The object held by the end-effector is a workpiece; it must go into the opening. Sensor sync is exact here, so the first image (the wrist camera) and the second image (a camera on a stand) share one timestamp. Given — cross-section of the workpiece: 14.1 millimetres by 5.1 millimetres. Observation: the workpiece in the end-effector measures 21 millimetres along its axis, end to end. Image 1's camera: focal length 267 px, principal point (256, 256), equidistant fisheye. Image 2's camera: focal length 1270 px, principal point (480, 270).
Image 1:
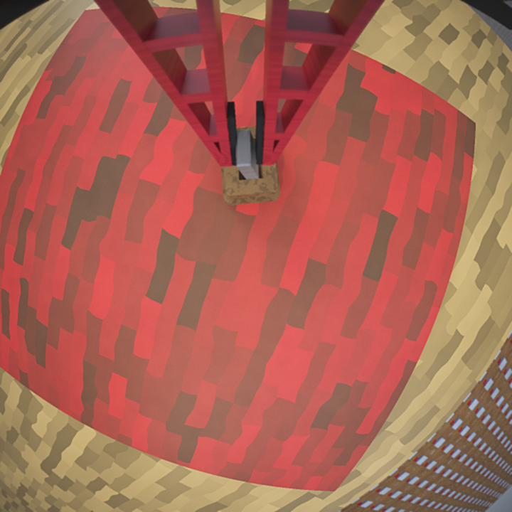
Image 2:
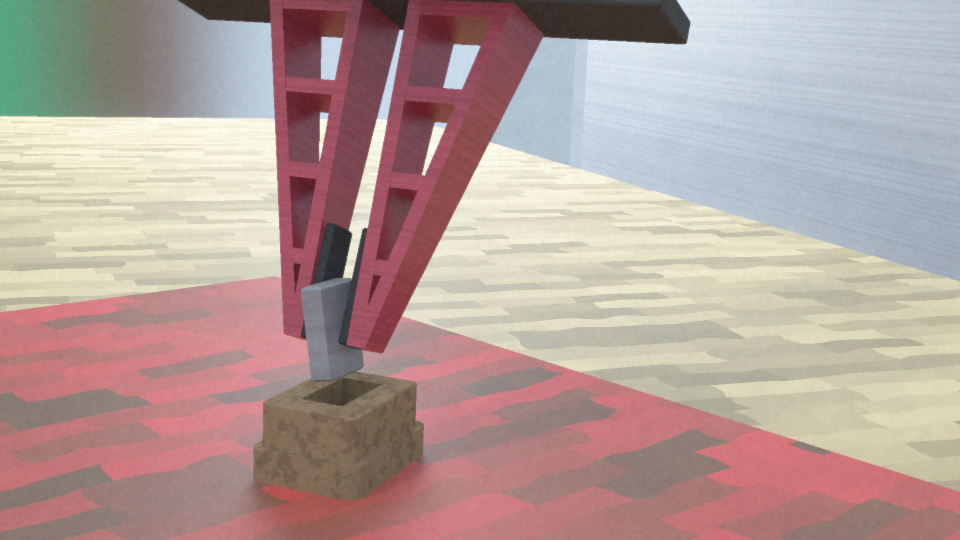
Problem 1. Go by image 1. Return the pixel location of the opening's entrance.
(249, 158)
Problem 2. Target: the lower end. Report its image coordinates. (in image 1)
(252, 163)
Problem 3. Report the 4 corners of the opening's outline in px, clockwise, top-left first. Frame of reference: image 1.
(235, 139), (258, 138), (262, 178), (239, 180)
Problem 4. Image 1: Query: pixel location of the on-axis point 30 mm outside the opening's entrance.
(249, 133)
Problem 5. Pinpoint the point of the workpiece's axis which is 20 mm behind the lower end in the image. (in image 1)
(243, 148)
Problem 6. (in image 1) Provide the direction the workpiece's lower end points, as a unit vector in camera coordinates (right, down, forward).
[0.15, -0.05, 0.99]
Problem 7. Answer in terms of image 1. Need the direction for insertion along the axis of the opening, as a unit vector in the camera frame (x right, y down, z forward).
[-0.02, -0.06, 1.00]
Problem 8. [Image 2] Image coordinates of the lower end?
(338, 375)
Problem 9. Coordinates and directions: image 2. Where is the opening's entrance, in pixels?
(342, 391)
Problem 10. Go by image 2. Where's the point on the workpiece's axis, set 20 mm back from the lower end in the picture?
(328, 288)
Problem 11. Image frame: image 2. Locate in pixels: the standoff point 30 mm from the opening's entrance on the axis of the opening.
(345, 263)
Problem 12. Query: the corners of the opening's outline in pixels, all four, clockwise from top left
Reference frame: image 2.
(300, 398), (342, 377), (382, 384), (342, 406)
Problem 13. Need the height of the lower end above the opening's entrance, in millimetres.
4.9 mm
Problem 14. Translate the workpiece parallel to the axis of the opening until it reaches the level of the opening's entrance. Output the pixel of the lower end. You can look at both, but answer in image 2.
(338, 396)
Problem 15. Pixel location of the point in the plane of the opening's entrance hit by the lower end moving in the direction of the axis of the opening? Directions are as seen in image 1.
(252, 166)
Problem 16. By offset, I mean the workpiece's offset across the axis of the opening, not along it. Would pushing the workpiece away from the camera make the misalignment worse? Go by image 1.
No
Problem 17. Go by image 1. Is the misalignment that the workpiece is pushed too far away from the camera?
No
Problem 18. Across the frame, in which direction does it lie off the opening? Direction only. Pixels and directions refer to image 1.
right
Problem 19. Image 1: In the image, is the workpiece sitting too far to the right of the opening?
Yes
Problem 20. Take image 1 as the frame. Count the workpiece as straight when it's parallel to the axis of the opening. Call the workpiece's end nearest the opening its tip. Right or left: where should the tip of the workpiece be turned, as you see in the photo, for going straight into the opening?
left
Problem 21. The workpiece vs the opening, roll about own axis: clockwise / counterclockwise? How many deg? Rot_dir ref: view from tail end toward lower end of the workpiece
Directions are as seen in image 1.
clockwise, 3 degrees
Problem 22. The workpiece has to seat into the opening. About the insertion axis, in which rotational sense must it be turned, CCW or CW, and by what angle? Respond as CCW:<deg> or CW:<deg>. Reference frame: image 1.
CCW:3
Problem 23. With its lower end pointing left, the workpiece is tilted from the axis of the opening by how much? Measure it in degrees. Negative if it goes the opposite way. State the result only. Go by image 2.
-8
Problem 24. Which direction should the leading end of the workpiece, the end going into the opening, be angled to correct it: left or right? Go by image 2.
left
